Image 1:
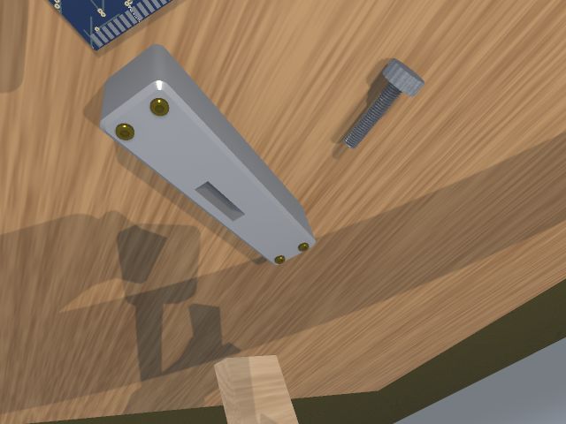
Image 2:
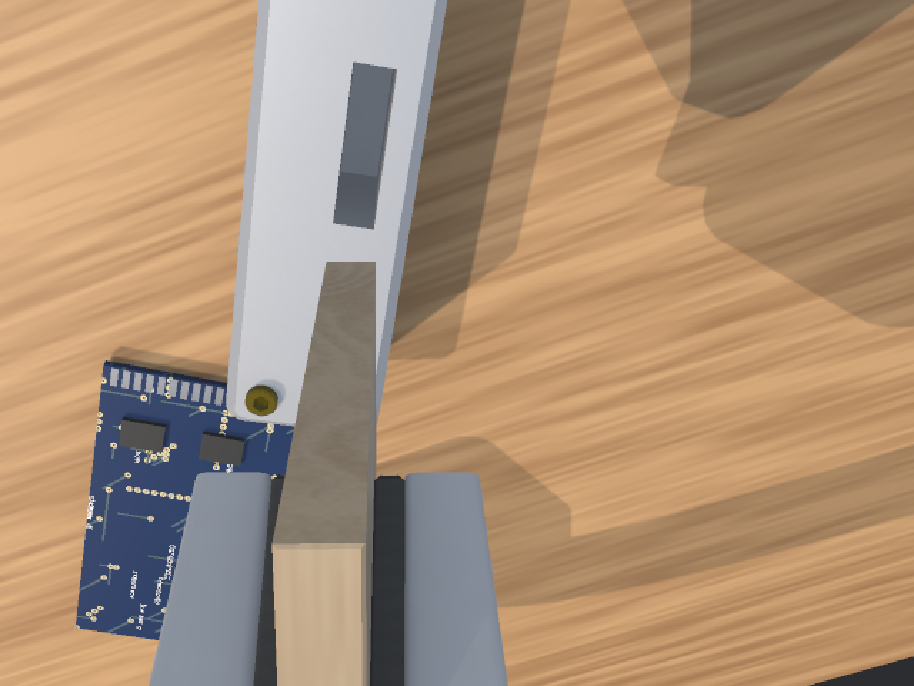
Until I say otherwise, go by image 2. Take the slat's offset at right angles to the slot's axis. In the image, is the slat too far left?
No

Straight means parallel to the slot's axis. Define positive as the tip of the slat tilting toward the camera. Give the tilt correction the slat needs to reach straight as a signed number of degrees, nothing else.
11

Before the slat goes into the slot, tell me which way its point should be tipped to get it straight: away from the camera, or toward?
Toward

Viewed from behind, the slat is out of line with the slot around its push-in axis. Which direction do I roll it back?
Clockwise

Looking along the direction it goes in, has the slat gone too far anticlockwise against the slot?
Yes

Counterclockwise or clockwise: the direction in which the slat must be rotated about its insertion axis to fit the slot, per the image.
clockwise
